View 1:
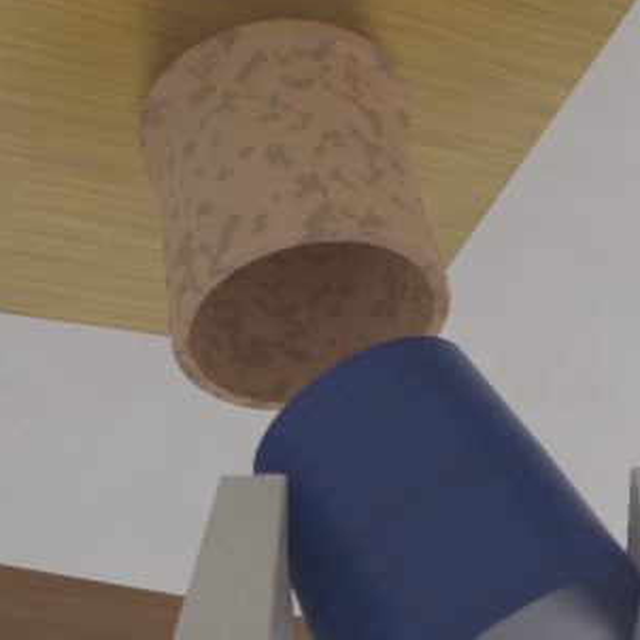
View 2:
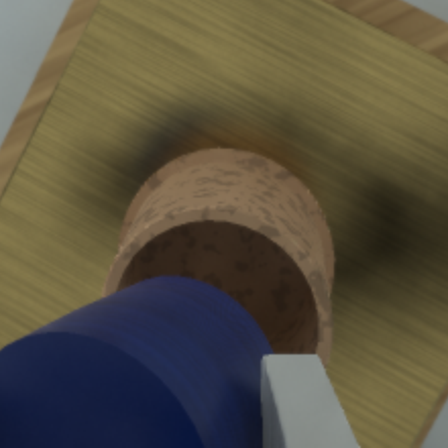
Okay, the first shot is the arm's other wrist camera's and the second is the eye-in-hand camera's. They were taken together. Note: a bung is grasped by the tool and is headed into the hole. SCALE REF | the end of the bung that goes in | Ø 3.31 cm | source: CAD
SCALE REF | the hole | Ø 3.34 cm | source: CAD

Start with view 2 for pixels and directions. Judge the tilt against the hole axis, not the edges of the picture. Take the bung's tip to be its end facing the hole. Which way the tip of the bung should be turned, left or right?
It should be turned to the left.
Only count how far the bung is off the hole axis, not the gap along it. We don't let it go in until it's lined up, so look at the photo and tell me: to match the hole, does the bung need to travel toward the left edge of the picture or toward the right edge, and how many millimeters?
Toward the right edge, 3.2 mm
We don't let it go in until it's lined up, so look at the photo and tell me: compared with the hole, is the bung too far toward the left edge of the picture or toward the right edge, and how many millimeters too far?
Toward the left edge, 3.2 mm
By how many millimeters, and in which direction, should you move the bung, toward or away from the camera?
3.0 mm toward the camera
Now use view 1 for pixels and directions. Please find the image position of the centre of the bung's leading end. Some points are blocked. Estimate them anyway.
[365, 423]
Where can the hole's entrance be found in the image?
[314, 326]
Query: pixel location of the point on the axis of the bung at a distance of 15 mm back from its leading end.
[423, 525]
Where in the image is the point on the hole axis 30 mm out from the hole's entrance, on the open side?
[353, 531]
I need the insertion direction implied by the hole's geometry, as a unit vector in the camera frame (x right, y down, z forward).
[-0.21, -0.61, 0.77]
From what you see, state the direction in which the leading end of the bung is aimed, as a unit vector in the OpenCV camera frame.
[-0.47, -0.56, 0.69]
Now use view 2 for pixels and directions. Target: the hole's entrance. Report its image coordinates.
[214, 322]
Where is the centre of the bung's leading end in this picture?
[182, 377]
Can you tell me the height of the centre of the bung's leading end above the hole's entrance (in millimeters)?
17.7
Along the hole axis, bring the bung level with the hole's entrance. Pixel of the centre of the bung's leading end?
[191, 335]
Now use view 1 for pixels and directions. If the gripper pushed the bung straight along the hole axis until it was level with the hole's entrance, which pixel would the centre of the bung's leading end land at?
[340, 310]
